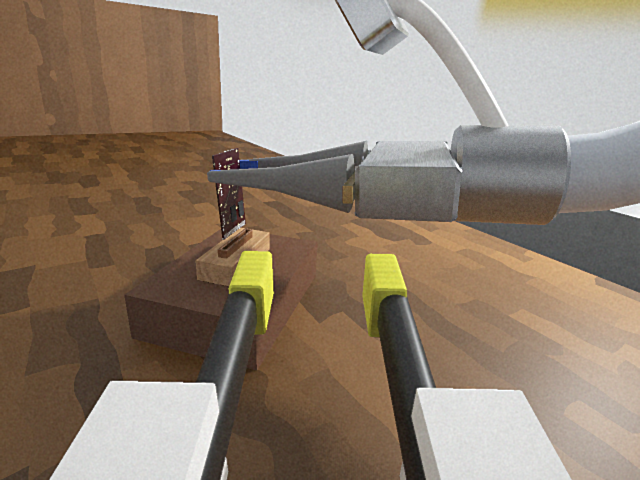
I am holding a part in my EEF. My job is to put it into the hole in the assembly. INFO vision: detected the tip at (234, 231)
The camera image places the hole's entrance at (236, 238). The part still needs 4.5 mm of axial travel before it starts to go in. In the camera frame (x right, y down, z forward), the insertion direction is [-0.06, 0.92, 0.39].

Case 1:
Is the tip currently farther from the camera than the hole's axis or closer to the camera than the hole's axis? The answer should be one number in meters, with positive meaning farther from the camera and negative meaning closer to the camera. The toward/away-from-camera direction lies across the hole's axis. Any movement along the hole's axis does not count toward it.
0.0049
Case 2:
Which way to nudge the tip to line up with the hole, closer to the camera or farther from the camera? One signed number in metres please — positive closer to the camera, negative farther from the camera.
0.0049
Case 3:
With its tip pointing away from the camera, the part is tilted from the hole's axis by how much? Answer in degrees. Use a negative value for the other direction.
-4
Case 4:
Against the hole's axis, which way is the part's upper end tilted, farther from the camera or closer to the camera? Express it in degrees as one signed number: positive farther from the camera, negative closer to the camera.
4
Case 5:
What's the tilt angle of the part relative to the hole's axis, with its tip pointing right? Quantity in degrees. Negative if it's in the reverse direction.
4
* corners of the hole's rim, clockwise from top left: (221, 248), (245, 229), (249, 230), (225, 249)
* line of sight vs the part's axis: 71°
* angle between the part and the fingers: 90°
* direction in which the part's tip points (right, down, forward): [0.03, 0.94, 0.35]
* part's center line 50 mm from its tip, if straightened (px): (232, 173)
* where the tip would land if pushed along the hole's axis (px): (235, 236)
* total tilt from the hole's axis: 6°
